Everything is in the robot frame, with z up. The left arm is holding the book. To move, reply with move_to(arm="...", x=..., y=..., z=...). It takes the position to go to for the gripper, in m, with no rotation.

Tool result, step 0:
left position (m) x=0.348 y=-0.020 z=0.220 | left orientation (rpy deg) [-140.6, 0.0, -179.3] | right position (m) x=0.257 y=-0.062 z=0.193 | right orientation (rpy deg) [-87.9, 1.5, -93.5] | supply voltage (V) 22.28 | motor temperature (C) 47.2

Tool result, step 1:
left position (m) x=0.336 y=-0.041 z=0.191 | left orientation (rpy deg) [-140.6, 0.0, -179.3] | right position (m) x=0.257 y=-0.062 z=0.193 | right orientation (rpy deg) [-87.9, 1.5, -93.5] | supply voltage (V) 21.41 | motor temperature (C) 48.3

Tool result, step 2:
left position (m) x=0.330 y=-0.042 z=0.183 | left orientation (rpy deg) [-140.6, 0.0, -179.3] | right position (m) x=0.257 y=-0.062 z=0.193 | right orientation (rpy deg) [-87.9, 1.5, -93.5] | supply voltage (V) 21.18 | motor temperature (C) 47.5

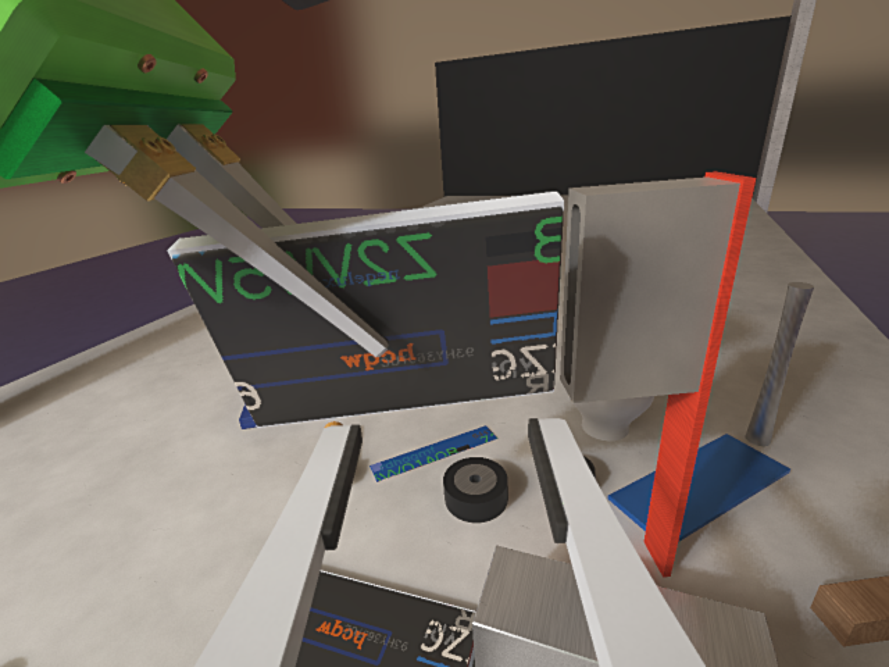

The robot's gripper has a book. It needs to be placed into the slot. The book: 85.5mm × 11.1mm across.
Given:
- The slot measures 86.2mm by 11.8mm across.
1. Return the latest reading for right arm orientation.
[-87.9, 1.5, -93.5]
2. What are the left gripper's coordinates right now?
x=0.330 y=-0.042 z=0.183
